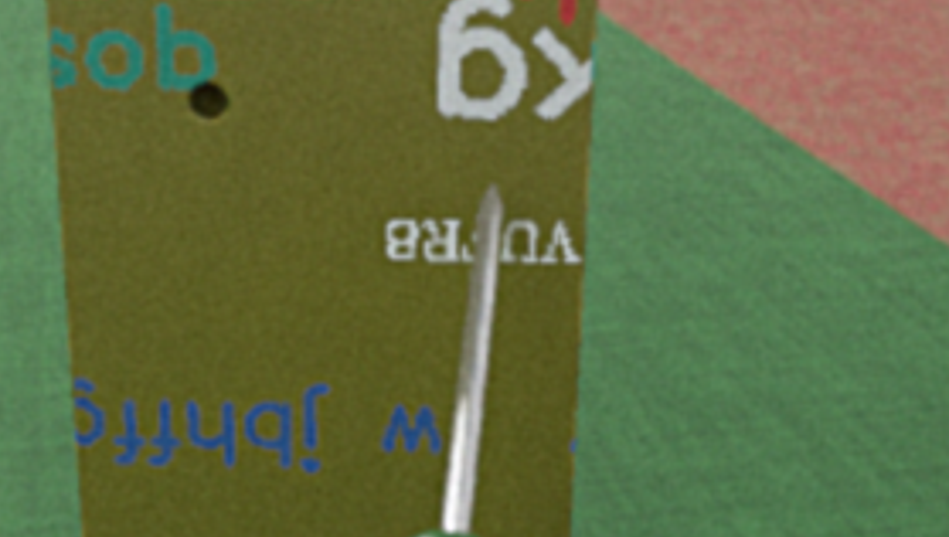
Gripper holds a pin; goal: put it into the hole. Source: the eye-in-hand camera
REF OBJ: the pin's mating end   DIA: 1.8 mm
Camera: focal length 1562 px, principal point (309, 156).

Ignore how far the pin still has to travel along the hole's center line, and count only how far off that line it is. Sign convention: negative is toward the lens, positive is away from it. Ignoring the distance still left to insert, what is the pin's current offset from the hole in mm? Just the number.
1.9

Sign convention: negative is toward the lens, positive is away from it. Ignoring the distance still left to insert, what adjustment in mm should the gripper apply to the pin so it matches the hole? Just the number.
-1.9

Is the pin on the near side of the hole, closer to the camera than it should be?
No

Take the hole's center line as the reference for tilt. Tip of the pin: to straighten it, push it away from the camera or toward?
Away

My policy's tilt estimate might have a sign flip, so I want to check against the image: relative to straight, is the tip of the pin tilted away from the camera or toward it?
The tip is tilted toward the camera.

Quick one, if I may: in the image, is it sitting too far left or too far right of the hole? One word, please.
right

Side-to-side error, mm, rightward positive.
24.4 mm

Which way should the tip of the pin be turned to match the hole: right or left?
Left

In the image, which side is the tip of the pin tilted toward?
Right
